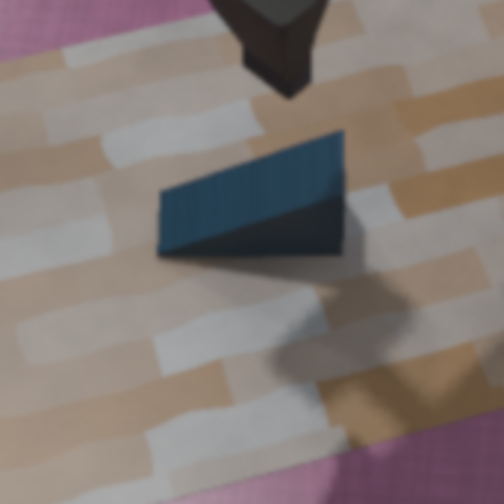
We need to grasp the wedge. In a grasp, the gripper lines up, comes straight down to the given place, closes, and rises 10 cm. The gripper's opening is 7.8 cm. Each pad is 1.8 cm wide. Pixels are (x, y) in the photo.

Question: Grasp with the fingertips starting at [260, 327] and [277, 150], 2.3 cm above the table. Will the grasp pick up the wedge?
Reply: Yes.
